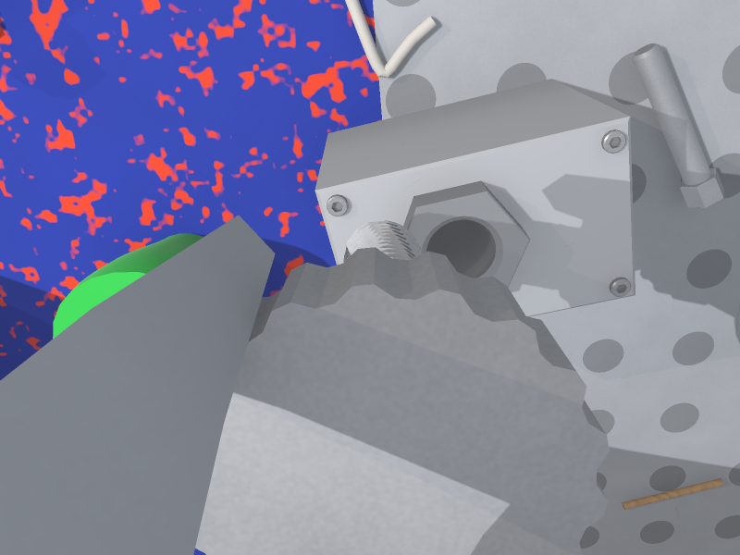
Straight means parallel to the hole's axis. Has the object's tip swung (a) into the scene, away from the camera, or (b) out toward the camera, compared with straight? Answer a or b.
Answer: a

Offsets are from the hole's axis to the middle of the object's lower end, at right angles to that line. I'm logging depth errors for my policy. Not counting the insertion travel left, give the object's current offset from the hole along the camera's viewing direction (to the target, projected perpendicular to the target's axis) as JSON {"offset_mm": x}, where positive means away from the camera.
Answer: {"offset_mm": -14}

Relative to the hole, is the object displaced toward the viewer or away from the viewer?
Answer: Toward the viewer

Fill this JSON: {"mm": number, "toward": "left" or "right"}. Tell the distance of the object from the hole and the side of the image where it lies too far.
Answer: {"mm": 21, "toward": "left"}

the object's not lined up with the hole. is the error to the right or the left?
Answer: to the left
